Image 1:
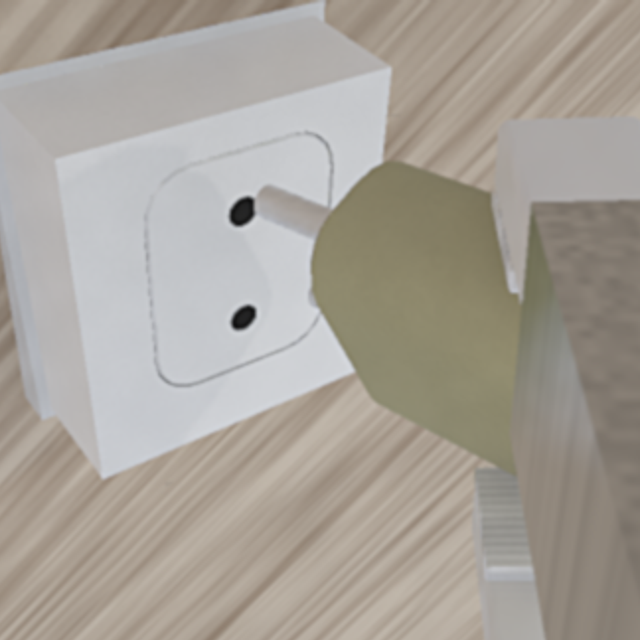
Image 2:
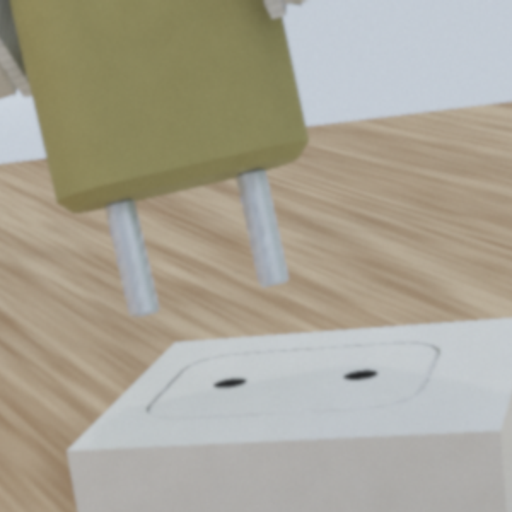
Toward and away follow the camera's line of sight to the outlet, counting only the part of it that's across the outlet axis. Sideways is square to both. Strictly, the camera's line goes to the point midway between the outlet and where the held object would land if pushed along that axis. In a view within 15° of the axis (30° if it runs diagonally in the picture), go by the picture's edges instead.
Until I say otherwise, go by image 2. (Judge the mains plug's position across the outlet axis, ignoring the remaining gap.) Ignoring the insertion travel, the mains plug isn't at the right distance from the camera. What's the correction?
Bring it closer to the camera.
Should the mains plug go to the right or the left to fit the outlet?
It should go to the right.
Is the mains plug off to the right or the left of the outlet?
It's off to the left.
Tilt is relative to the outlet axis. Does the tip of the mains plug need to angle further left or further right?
Further left
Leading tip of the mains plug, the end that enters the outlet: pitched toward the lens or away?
Toward the lens
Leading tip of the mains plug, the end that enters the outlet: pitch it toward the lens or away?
Away
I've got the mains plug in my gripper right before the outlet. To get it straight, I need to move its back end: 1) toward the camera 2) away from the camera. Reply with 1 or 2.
1
